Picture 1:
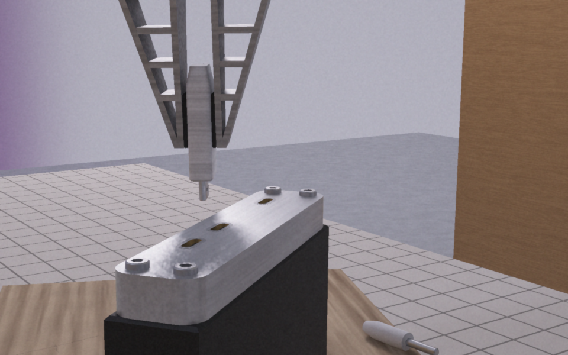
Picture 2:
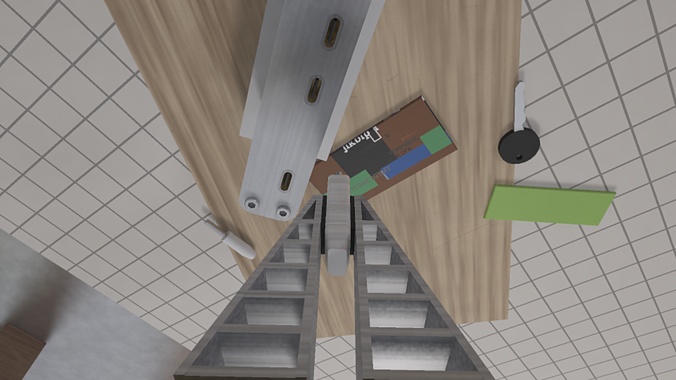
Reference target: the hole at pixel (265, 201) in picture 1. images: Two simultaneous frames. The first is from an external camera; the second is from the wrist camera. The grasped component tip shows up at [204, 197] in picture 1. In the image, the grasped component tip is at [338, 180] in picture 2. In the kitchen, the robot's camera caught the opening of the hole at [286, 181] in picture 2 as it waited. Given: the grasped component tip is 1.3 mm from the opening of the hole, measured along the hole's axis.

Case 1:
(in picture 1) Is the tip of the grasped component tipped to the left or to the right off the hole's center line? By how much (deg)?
1 degree right
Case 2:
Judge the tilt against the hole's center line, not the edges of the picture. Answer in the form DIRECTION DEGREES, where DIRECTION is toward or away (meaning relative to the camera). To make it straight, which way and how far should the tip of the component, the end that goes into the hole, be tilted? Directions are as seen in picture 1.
toward 2
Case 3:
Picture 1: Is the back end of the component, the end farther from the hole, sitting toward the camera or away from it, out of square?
Toward the camera
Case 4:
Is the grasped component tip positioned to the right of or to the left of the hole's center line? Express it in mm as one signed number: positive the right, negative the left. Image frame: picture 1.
-20
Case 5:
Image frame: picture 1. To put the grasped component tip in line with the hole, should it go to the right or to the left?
right
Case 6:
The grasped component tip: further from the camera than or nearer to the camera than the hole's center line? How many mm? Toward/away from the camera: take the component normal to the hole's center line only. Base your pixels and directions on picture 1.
0 mm
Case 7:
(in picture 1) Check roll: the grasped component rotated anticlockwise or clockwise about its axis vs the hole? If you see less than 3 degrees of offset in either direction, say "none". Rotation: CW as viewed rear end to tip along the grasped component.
anticlockwise
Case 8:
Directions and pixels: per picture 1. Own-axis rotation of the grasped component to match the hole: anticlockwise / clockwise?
clockwise
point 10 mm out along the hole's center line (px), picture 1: [265, 171]
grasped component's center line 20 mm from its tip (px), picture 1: [202, 137]
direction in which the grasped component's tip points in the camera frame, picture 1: [0.01, 0.98, 0.21]
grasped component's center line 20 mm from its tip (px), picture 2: [338, 213]
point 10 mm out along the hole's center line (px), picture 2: [282, 197]
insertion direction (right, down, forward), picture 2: [0.03, -0.59, 0.81]
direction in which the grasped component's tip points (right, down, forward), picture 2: [0.01, -0.56, 0.83]
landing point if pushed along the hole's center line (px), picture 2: [338, 178]
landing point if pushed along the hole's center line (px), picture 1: [204, 201]
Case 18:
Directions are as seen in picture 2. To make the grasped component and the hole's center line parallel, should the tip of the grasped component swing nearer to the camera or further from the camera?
nearer
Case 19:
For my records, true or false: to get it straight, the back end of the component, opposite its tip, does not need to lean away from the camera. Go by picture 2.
False
